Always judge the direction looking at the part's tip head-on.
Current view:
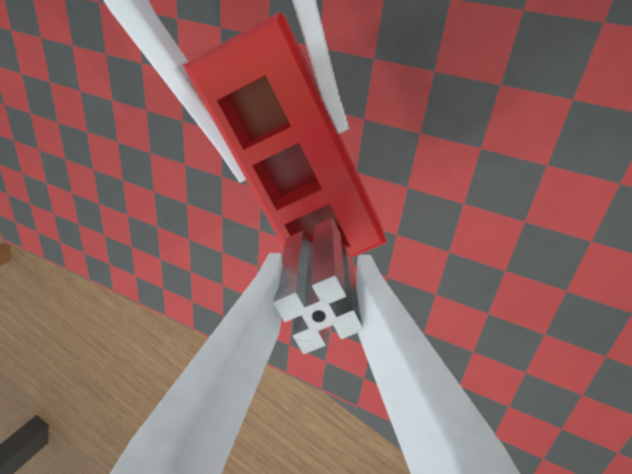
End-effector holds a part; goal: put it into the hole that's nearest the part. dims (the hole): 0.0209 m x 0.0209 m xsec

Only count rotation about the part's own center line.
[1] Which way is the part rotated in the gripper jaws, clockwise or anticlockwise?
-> clockwise
